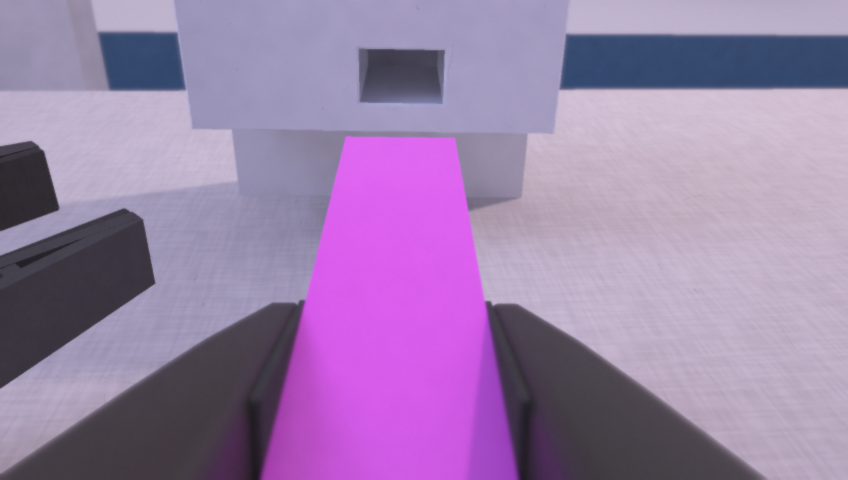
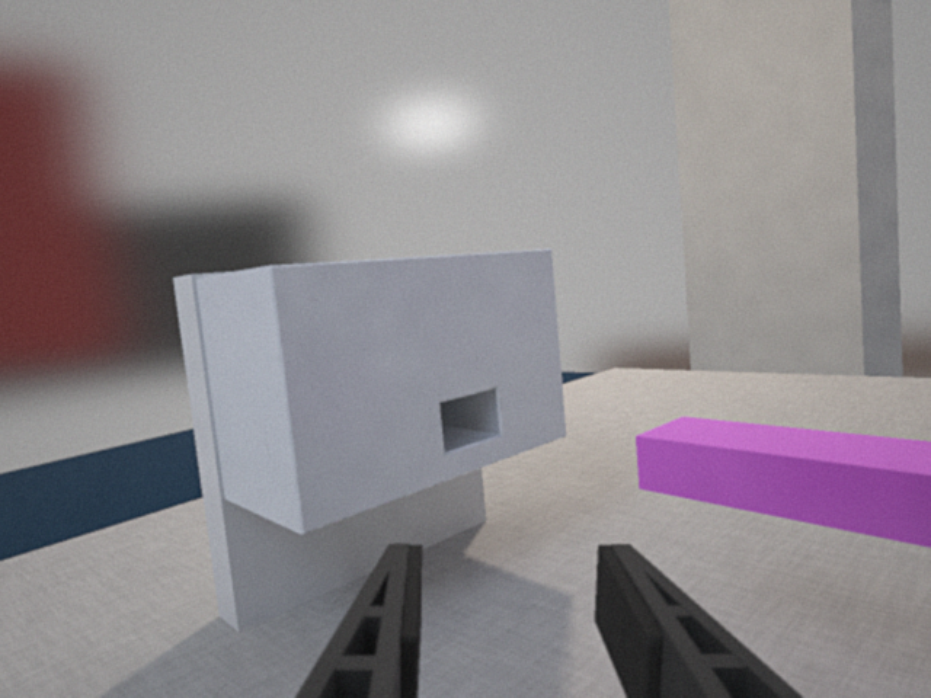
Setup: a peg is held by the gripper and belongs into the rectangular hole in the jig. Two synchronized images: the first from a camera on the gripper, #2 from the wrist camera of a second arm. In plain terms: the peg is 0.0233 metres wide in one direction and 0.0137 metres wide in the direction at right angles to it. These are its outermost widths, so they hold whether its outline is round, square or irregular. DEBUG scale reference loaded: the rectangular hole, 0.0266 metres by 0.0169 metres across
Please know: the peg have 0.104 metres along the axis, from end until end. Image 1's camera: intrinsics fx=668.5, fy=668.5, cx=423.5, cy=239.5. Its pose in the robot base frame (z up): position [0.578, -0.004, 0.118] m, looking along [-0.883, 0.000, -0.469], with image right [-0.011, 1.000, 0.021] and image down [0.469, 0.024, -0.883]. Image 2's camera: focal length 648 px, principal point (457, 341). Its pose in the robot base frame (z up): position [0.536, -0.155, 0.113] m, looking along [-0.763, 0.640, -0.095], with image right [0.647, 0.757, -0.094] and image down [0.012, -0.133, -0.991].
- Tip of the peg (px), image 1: (400, 167)
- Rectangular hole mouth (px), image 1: (401, 77)
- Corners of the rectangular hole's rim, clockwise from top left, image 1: (358, 49), (445, 50), (443, 104), (359, 103)
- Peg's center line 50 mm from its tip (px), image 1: (396, 289)
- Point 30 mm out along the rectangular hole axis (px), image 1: (400, 105)
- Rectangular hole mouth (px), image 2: (472, 419)
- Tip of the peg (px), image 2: (661, 451)
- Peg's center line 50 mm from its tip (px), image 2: (882, 483)
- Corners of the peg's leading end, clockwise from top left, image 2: (635, 436), (682, 416), (685, 464), (639, 489)
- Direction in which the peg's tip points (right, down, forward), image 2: [-0.67, -0.01, 0.74]
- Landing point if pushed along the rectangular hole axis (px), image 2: (473, 423)
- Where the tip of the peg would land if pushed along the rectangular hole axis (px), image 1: (402, 81)
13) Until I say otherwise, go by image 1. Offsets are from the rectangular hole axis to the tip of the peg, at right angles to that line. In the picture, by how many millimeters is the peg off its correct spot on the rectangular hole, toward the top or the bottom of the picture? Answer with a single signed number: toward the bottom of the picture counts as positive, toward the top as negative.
+1.4 mm
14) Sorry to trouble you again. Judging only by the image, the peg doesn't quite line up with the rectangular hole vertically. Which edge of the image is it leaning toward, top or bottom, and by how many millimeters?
Bottom, 1.4 mm
